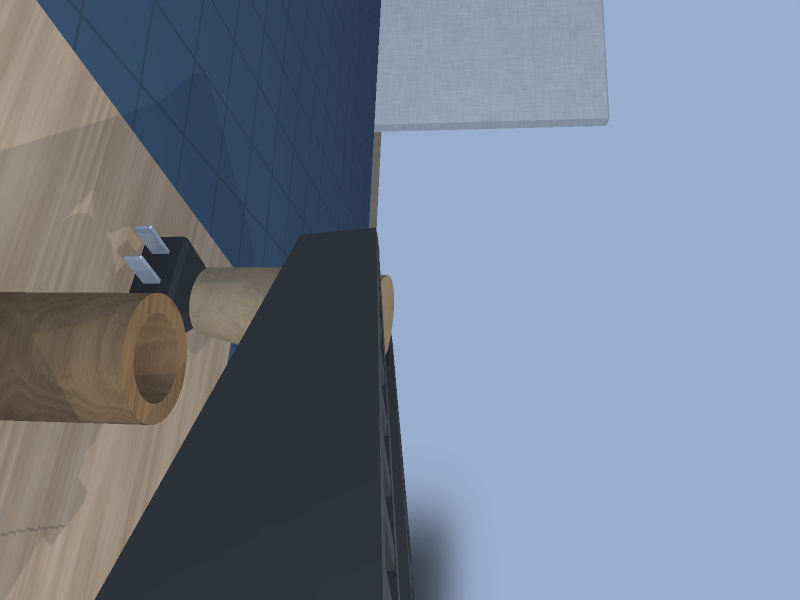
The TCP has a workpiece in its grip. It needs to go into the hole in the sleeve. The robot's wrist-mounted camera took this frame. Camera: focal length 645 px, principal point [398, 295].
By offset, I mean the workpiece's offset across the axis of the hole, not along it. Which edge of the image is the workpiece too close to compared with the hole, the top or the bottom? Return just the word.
top

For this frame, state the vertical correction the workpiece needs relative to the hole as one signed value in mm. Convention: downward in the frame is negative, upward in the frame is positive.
-14.2 mm

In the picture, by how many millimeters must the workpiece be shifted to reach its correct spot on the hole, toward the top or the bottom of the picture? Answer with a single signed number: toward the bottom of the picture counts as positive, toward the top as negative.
+14.2 mm

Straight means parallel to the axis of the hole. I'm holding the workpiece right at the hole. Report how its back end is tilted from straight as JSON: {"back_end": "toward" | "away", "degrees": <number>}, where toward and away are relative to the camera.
{"back_end": "toward", "degrees": 4}

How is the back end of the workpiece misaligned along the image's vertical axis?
Tilted down

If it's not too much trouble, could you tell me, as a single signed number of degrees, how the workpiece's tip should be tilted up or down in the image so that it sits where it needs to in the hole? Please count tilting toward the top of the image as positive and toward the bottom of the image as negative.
-7°

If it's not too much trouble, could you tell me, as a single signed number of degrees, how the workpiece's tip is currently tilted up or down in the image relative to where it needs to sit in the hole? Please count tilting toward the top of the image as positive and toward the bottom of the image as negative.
+7°

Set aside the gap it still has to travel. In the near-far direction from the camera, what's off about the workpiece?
It's too far from the camera.
